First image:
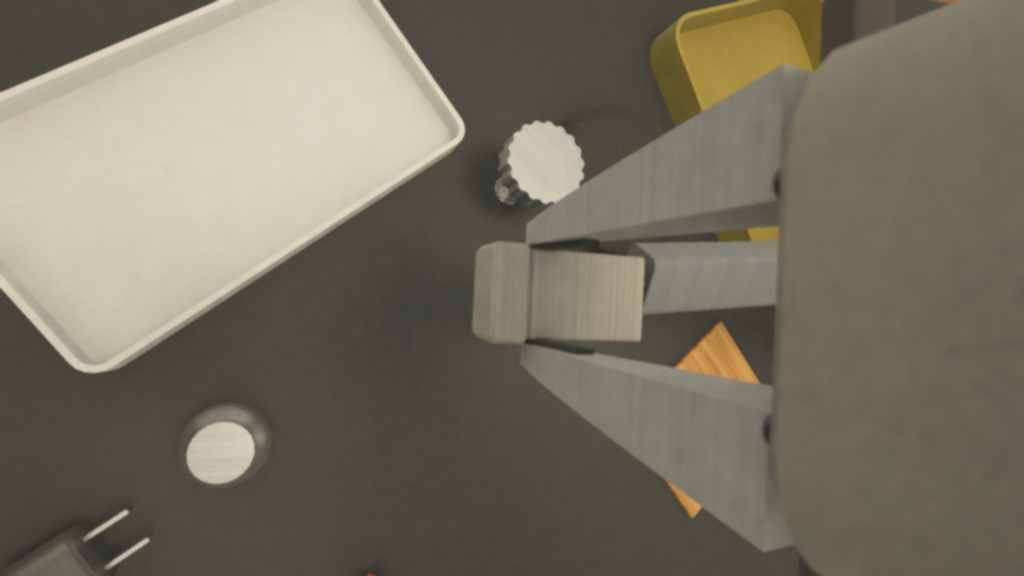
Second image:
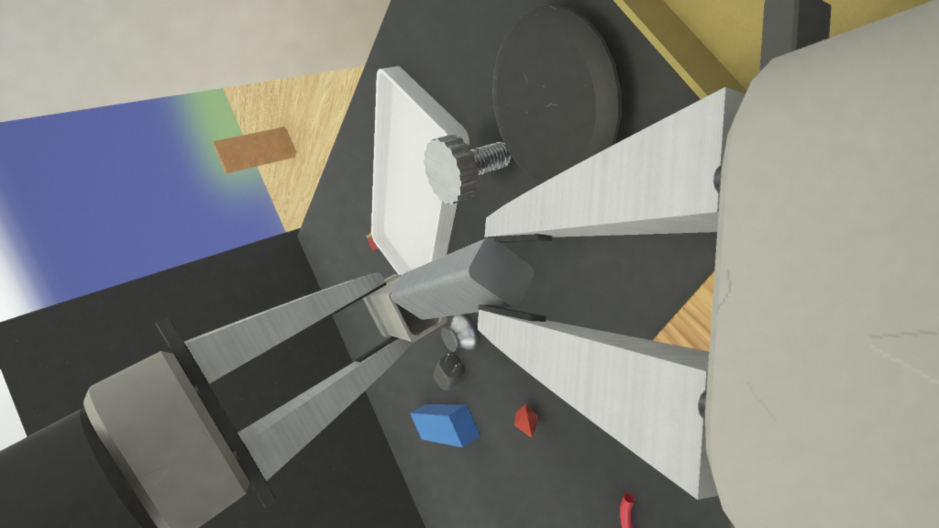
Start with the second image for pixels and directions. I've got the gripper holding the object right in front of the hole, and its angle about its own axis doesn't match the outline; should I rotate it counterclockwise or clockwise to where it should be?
Rotate it 29° clockwise.
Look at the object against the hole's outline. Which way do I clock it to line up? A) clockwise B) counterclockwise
A
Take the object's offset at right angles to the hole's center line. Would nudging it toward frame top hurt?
Yes
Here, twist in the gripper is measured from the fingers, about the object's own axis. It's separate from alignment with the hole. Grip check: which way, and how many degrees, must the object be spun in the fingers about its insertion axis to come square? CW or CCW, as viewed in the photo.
CCW 29°
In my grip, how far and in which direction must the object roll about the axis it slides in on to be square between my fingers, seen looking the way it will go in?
29° counterclockwise
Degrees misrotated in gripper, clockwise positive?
+29°
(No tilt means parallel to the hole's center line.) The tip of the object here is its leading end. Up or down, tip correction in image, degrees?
Up 6°
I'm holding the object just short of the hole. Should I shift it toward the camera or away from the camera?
I should shift it away from the camera.
